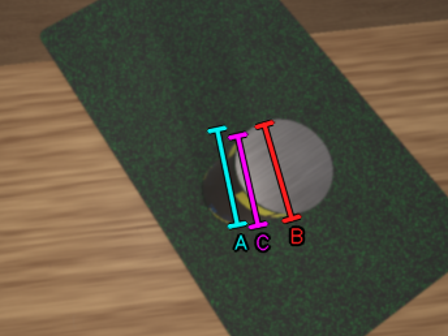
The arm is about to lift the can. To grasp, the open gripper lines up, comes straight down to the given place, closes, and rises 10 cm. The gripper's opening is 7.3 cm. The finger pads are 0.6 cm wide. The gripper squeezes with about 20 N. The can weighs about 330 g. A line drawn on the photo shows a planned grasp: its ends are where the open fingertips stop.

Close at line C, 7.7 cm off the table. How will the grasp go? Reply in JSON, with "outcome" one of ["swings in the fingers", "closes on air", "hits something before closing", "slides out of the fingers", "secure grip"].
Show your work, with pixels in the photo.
Open fingertips: (237, 136) and (258, 225)
Way in: clear.
The fingers overlap it by 4.5 cm from their tips.
Width at the pads: 6.4 cm
Once gripped, the pads press on it about 10° from head-on.
Weight: about 330 g
Center of mass: (254, 180), 1.2 cm horizontally from the middle of where it's gripped
The pads can hold that.
Answer: {"outcome": "secure grip"}
